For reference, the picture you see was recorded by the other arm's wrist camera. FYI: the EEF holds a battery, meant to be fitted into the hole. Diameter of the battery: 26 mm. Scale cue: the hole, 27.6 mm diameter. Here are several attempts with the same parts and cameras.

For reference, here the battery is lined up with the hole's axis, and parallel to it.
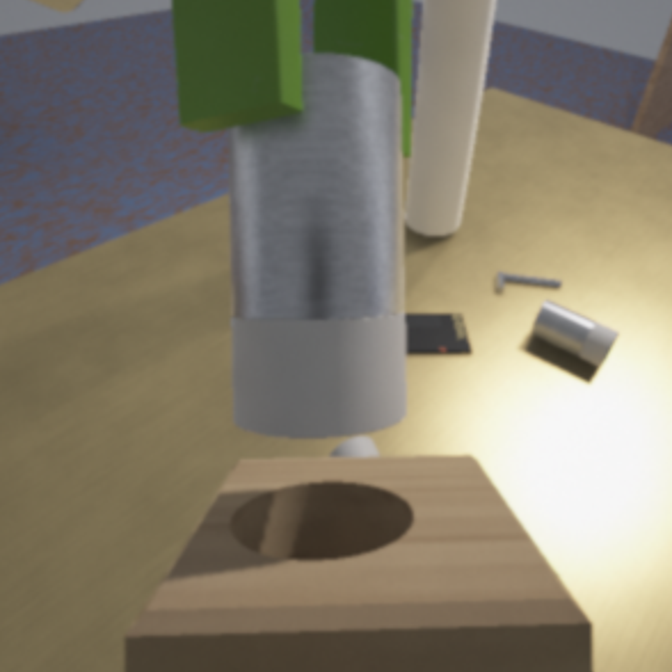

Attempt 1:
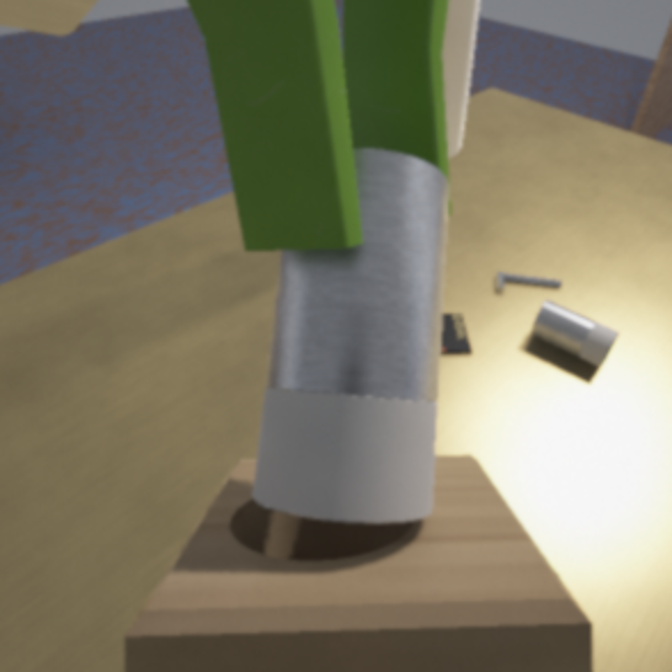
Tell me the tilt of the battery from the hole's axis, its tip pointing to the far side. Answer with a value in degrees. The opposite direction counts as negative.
-12

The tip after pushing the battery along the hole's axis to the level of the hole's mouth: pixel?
(342, 523)

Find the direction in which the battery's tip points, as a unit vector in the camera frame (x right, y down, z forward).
[-0.08, 0.97, -0.21]

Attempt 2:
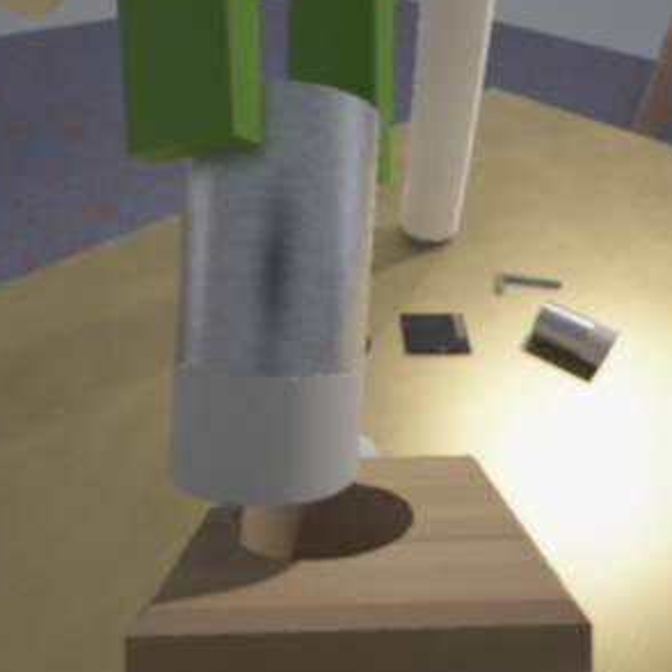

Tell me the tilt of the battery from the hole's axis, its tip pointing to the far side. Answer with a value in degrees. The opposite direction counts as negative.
2

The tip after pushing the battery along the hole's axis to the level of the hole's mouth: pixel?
(265, 535)

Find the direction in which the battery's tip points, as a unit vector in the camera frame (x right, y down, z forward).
[-0.06, 1.00, 0.01]
